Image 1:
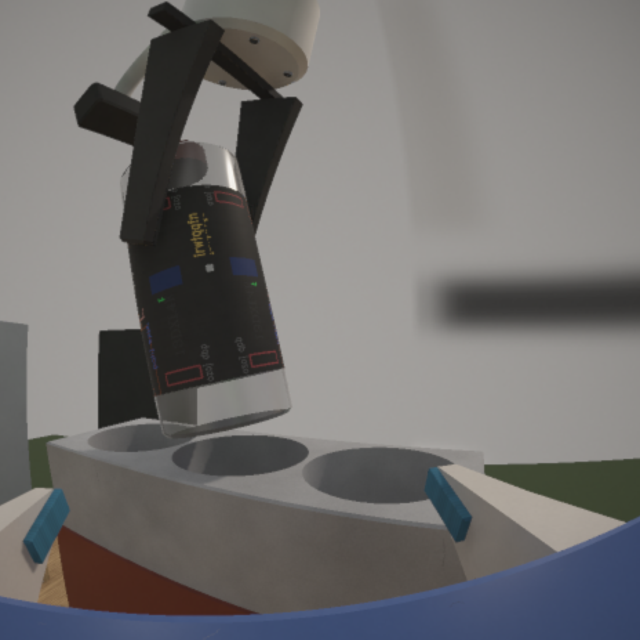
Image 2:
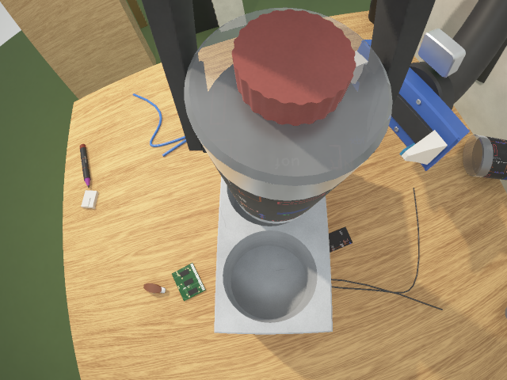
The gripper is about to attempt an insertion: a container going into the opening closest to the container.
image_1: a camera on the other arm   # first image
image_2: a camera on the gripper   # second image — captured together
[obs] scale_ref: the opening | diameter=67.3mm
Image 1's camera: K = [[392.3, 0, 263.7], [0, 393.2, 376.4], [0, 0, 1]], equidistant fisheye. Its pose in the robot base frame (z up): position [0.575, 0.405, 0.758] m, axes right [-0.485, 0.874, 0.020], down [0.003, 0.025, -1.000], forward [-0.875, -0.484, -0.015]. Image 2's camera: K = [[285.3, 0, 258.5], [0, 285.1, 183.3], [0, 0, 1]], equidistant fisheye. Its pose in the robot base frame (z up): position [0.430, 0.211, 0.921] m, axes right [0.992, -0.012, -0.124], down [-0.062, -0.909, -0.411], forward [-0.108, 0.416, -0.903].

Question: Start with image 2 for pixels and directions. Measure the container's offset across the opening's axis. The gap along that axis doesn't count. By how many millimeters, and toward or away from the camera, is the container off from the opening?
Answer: 2.9 mm toward the camera.
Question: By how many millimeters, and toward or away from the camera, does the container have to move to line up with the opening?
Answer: 2.9 mm away from the camera.
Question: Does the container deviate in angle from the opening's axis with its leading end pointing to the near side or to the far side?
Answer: Far side
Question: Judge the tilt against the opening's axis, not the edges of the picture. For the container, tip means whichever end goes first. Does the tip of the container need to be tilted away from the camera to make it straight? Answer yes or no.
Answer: no
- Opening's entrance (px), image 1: x=240, y=452
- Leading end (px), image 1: x=228, y=423
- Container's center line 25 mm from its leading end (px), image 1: x=217, y=372
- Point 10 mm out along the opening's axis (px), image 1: x=239, y=432
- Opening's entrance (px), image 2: x=269, y=184
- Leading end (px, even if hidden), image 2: x=275, y=180
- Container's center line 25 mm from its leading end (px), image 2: x=276, y=171
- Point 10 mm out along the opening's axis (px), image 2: x=269, y=179
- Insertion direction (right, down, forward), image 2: [0.02, 0.41, 0.91]
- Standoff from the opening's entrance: 15.2 mm
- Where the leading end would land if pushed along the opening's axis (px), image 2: x=274, y=188
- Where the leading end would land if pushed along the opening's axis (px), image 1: x=230, y=453
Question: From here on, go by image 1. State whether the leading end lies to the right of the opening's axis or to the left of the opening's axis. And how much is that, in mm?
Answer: 4.9 mm left
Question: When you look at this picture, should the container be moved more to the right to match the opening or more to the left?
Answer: right
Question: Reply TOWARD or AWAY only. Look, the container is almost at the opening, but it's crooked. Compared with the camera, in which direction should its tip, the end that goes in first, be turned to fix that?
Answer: AWAY
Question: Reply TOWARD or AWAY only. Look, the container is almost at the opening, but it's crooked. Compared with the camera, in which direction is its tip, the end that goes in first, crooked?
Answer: TOWARD
